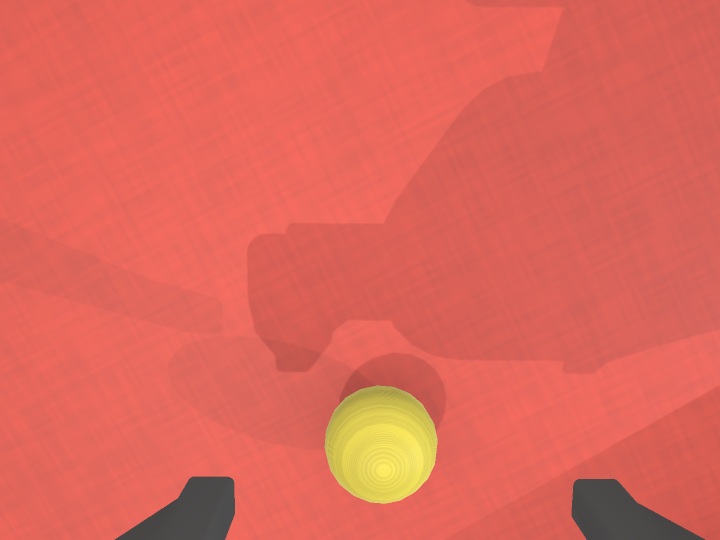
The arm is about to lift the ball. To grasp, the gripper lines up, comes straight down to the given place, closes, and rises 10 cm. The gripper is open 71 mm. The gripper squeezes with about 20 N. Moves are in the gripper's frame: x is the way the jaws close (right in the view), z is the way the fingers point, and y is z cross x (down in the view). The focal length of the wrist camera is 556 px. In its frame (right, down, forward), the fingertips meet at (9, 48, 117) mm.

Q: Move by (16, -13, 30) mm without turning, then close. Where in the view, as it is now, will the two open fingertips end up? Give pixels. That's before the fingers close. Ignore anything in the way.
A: (319, 389) and (590, 390)

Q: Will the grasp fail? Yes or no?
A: Yes
